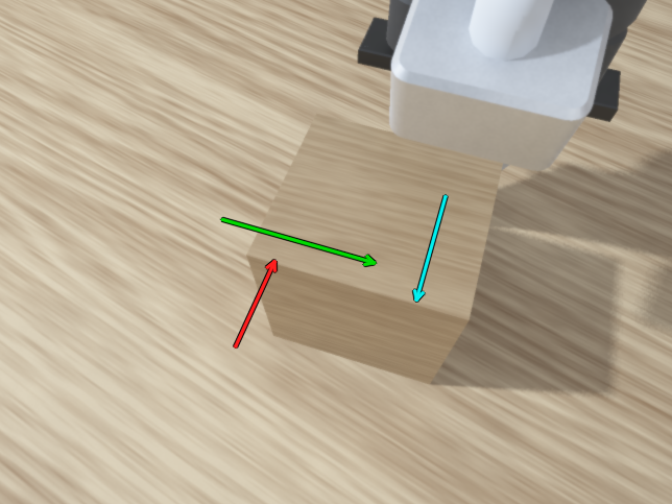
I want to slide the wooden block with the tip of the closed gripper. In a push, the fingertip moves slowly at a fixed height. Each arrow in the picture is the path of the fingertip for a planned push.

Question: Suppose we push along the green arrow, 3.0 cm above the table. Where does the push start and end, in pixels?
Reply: From [222, 219] to [373, 262]

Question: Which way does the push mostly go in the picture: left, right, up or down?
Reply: right

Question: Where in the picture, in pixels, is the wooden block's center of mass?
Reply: [376, 257]

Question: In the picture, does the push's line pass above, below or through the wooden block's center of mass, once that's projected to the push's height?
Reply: Through it

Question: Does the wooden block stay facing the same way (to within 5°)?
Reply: Yes.
